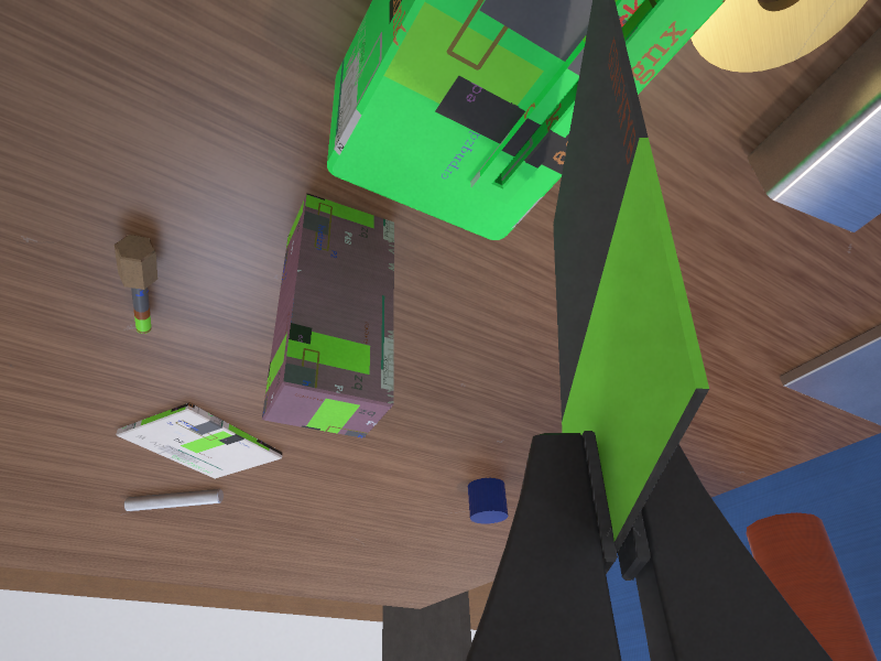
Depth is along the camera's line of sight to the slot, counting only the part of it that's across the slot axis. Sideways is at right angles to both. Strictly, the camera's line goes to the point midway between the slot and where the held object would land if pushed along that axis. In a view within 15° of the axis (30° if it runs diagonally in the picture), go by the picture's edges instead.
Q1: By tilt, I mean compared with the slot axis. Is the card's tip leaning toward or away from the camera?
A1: It's leaning away from the camera.

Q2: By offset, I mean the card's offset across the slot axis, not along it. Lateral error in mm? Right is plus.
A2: -2.1 mm

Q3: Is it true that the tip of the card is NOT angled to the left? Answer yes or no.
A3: yes

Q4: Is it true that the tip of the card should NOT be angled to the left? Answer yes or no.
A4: no

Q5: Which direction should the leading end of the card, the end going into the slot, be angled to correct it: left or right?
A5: left

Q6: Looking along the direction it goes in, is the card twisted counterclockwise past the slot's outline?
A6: Yes.
